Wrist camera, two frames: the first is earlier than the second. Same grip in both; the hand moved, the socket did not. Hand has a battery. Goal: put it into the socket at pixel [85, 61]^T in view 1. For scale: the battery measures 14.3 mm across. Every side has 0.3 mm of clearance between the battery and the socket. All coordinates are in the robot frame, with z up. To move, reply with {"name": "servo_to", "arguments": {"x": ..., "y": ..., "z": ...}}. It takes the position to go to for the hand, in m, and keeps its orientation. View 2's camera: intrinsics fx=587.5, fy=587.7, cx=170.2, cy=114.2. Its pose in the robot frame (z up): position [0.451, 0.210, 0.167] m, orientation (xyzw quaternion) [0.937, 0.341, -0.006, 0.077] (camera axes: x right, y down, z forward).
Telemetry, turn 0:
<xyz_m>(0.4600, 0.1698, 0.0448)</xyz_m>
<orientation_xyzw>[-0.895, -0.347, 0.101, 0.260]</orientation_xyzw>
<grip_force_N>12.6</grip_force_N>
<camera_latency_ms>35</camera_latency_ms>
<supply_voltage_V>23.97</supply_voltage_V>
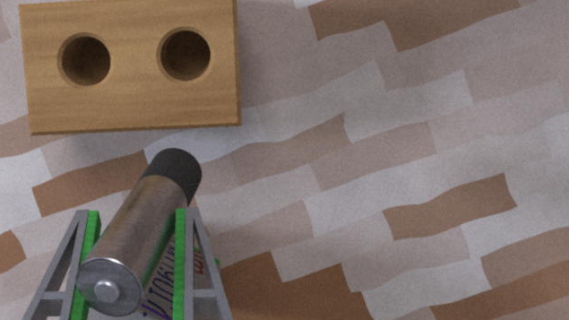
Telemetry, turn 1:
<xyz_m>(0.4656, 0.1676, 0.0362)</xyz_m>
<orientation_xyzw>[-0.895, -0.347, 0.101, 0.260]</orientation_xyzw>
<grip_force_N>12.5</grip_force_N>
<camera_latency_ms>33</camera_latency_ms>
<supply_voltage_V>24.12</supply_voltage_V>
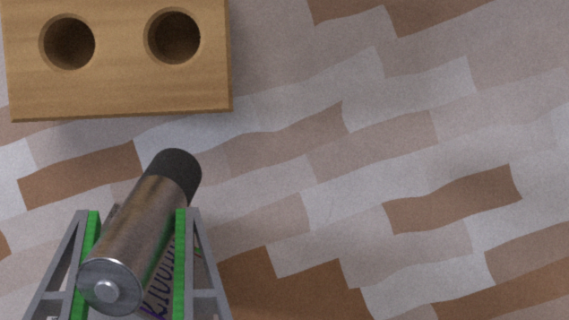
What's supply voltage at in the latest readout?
24.12 V

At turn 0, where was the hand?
(0.4600, 0.1698, 0.0448)
